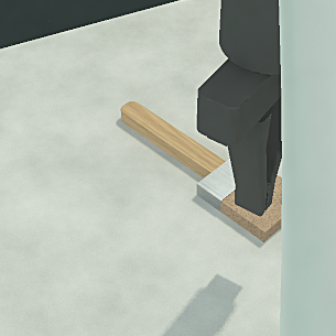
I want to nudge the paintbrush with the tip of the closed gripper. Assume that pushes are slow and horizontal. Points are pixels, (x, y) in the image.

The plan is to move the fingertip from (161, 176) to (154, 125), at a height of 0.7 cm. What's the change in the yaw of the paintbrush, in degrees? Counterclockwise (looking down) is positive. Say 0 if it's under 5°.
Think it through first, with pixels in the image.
In the image, it goes mostly up.
The center of mass is at (220, 173).
The push's line passes left of the center of mass.
Pushing up, left of the center of mass, turns it clockwise.
Answer: -11
